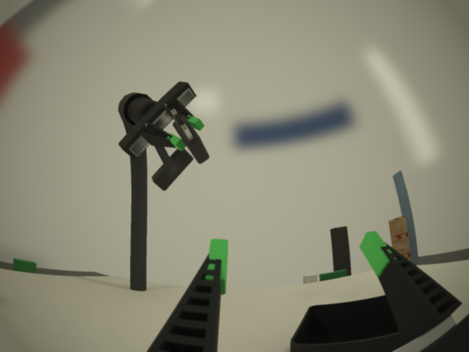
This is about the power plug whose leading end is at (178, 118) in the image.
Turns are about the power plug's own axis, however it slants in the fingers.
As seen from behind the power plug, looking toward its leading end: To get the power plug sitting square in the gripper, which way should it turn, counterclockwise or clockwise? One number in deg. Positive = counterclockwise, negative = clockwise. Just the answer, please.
-16
